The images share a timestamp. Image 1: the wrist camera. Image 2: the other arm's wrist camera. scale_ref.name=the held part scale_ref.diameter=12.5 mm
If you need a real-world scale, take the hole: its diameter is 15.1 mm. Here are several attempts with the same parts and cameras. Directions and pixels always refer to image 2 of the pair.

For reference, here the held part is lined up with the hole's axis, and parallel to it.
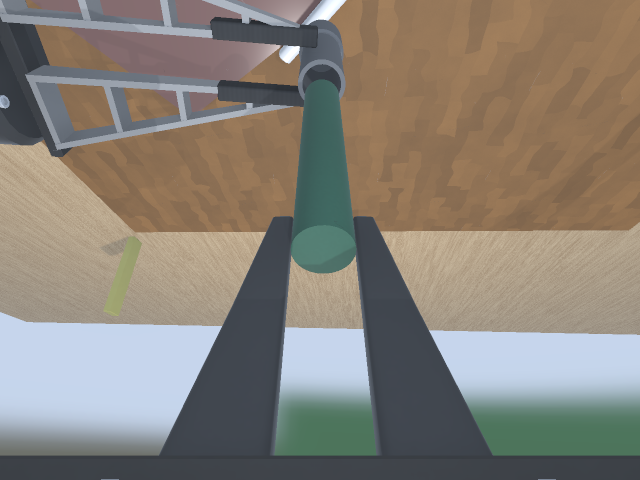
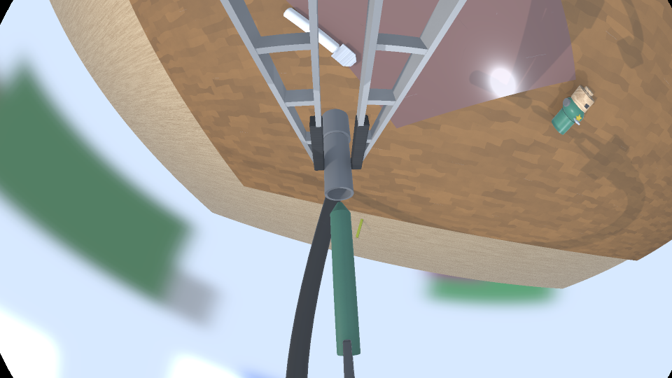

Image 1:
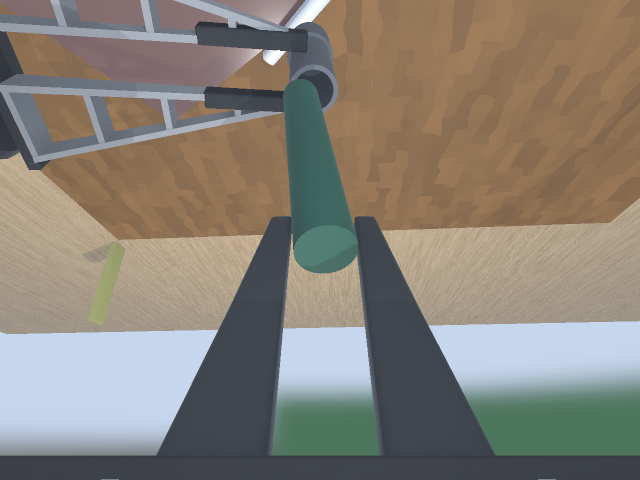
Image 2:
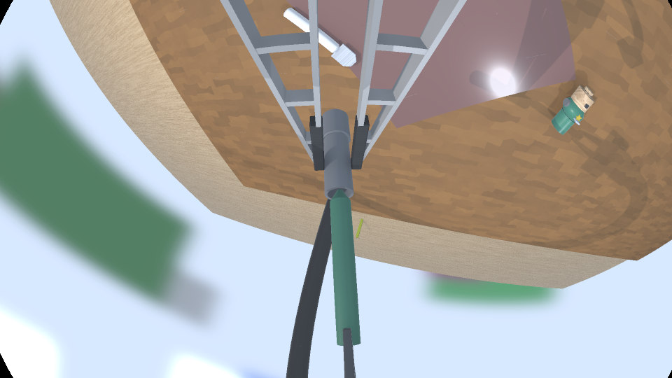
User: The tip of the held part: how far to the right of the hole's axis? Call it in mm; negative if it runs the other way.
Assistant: 0.4
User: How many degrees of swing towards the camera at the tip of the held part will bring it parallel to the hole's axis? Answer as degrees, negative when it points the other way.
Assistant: -3
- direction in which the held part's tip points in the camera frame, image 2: [-0.05, -0.90, 0.44]

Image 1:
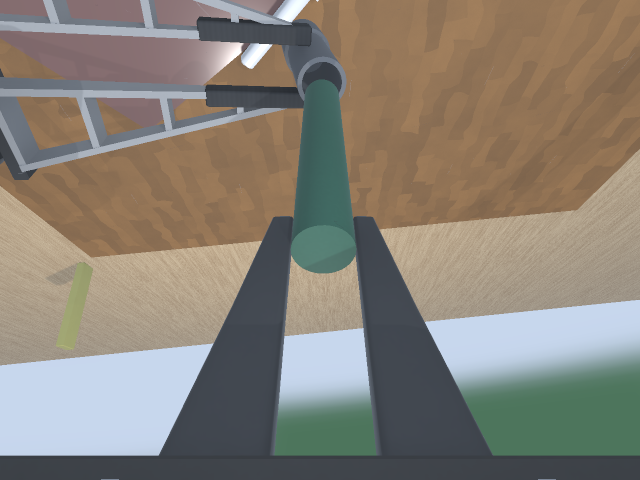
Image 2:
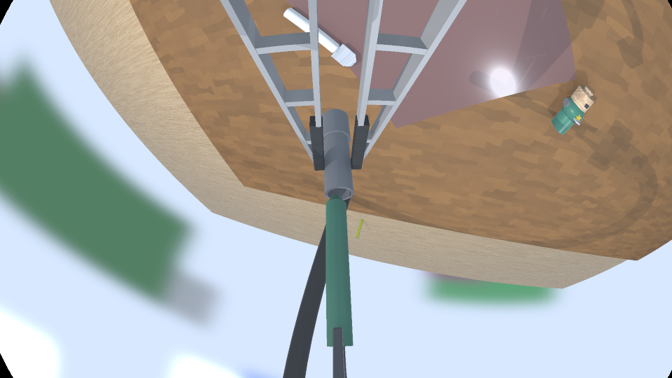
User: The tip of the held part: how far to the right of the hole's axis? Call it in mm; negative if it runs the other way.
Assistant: -2.3
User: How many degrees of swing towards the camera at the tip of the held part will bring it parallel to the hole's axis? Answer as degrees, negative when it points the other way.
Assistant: 8
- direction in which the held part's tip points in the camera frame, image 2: [-0.03, -0.79, 0.61]

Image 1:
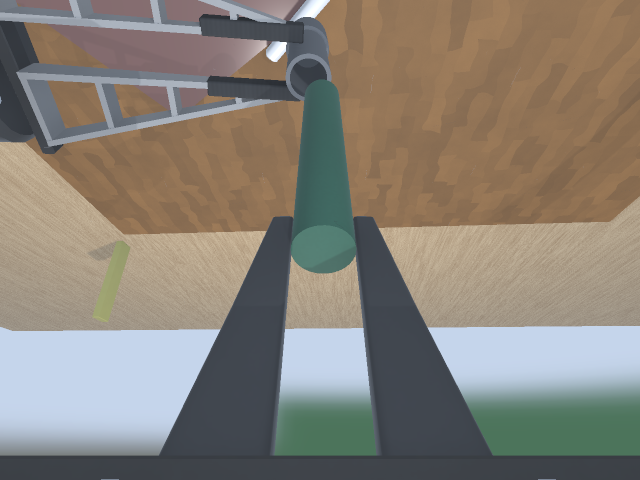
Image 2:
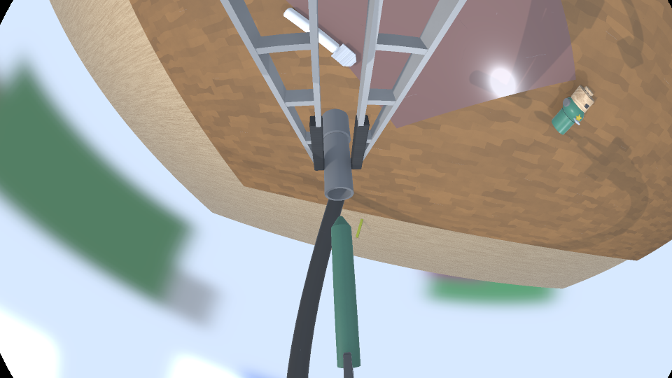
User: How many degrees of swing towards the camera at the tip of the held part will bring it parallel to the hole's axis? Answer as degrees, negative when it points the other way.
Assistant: 2
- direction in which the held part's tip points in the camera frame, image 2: [-0.05, -0.85, 0.52]

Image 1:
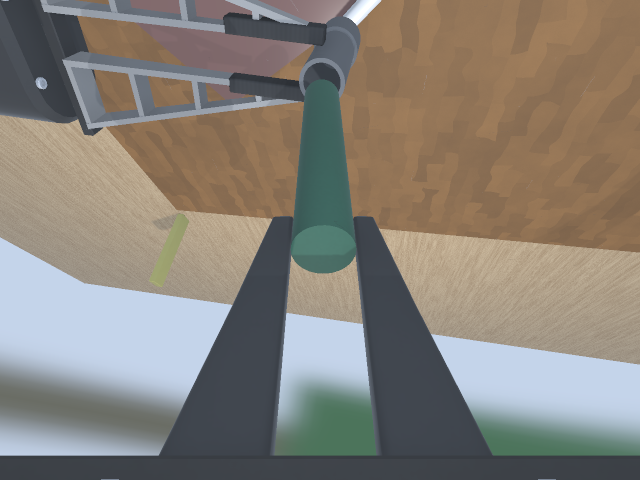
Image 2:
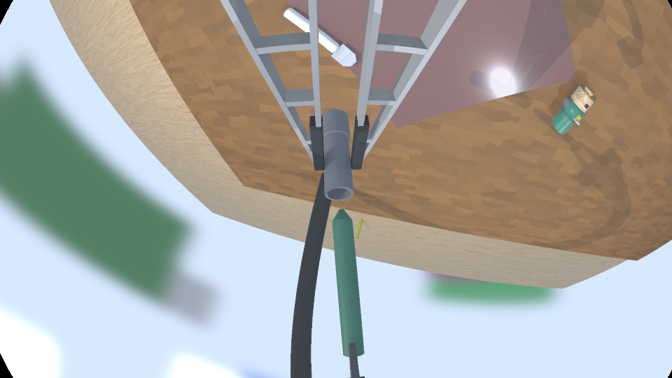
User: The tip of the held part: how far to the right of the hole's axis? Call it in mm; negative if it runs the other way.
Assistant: 0.7
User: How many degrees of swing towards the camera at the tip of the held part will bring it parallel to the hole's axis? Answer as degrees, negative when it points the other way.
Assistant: -9
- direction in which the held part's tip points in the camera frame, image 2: [-0.08, -0.93, 0.35]
